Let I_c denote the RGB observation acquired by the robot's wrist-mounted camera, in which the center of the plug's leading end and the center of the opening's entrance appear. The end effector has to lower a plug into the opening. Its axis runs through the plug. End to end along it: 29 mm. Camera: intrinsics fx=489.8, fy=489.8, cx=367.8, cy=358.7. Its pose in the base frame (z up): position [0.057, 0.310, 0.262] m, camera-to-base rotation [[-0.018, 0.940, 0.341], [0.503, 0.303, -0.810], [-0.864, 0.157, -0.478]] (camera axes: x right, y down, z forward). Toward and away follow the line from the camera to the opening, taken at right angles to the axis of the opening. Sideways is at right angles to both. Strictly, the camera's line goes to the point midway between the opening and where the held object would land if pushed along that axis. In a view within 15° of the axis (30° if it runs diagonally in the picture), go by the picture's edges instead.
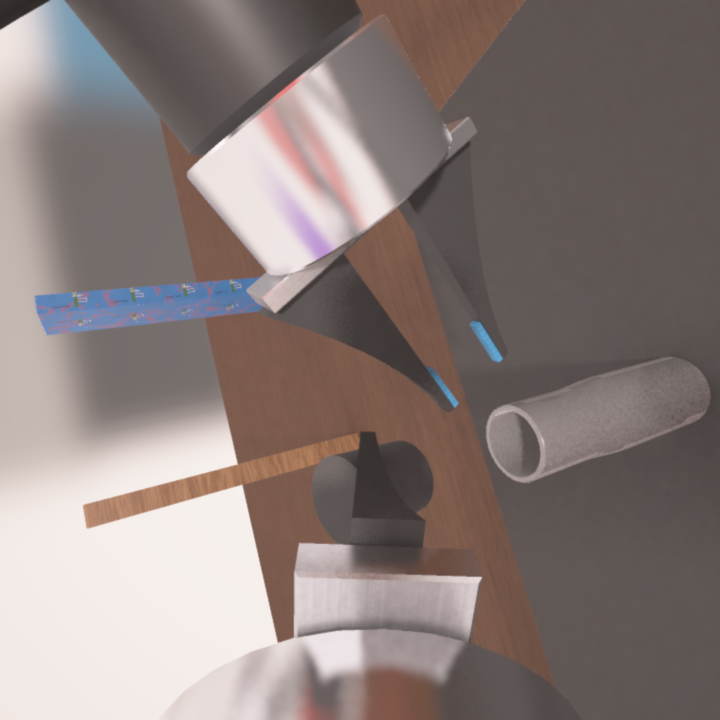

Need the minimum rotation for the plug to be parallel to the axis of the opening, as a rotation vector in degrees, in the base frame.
[14, 8, 0]
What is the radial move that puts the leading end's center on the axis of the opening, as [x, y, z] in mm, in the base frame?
[1.3, 0.3, 0.0]
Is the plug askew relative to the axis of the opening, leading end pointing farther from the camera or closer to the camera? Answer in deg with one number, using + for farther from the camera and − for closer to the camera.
16
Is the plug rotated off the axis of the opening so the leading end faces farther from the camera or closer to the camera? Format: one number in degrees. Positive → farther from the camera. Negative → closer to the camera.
16
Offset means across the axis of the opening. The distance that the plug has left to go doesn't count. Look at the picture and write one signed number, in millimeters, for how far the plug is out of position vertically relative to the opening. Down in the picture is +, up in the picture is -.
-1.2 mm
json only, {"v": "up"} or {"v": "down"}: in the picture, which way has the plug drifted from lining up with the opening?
{"v": "up"}
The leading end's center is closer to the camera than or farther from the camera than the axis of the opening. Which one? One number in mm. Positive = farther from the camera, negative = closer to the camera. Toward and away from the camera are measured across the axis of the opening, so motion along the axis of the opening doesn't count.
-0.6
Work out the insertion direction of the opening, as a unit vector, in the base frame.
[0.00, 0.00, -1.00]
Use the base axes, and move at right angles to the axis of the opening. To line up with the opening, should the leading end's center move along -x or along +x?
+x
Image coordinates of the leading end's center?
(405, 475)
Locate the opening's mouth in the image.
(513, 443)
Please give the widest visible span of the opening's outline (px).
70 px
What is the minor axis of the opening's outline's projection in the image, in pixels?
46 px
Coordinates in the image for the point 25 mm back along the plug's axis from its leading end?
(349, 497)
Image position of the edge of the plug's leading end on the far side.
(382, 483)
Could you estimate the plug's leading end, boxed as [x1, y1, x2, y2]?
[379, 440, 433, 511]
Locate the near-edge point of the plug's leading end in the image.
(430, 467)
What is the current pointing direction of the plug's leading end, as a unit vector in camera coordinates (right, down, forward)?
[0.71, -0.09, 0.70]
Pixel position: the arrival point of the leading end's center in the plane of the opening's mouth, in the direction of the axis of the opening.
(513, 440)
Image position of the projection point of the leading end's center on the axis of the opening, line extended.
(405, 479)
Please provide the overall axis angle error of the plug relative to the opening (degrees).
16 deg
